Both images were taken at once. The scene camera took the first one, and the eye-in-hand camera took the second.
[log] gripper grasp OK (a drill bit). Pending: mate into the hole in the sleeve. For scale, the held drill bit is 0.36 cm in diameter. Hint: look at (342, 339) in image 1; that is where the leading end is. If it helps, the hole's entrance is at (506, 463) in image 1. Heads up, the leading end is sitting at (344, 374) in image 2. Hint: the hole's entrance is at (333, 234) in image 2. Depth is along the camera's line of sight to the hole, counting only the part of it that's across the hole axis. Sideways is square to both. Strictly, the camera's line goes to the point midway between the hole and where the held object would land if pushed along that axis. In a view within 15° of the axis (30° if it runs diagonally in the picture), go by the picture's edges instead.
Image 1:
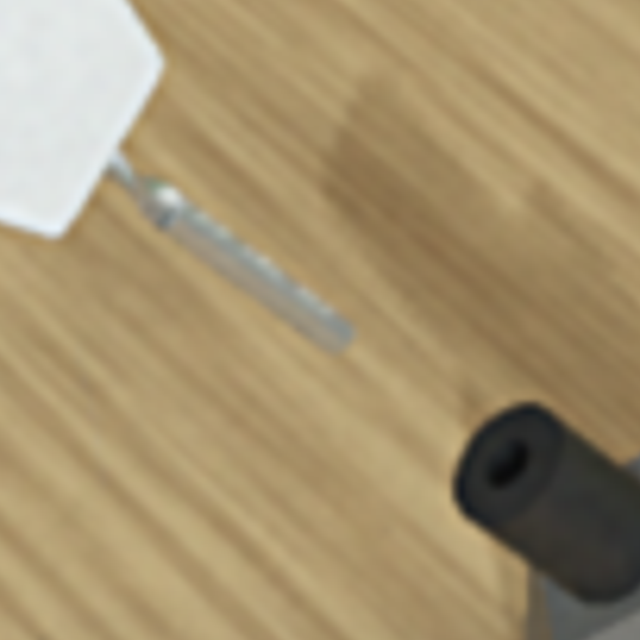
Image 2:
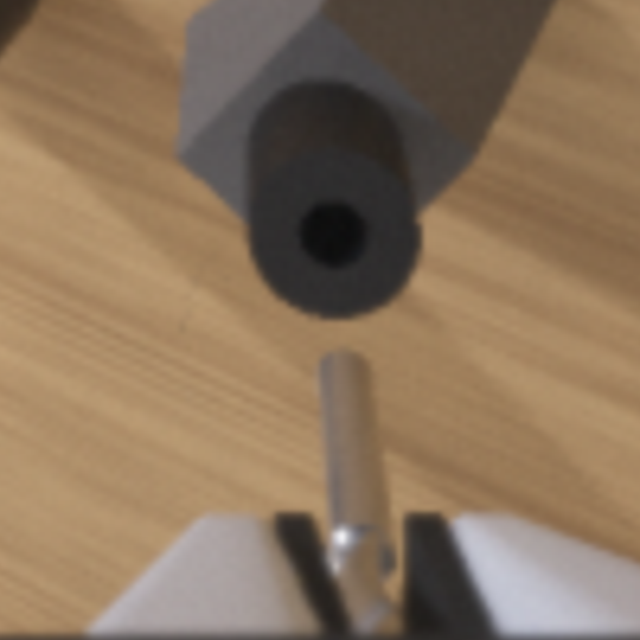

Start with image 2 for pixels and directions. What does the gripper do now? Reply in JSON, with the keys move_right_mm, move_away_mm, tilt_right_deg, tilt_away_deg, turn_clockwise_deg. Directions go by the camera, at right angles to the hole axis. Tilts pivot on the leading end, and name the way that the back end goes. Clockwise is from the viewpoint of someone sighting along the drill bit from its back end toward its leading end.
{"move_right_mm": 0.2, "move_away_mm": 0.0, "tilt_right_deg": 0, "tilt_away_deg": 0, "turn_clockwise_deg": 0}
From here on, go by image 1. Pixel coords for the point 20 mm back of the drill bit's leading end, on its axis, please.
(191, 227)
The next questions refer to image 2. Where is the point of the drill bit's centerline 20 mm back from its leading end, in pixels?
(360, 529)
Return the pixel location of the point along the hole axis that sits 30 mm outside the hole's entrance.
(353, 415)
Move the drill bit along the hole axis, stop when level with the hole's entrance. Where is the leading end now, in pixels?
(330, 234)
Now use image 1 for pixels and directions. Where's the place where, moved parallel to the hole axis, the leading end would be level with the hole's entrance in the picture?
(508, 464)
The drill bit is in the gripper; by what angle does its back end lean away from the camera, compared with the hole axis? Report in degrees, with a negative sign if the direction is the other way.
0
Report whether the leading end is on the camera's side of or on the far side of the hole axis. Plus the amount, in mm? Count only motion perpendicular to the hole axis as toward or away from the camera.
0.2 mm to the camera's side
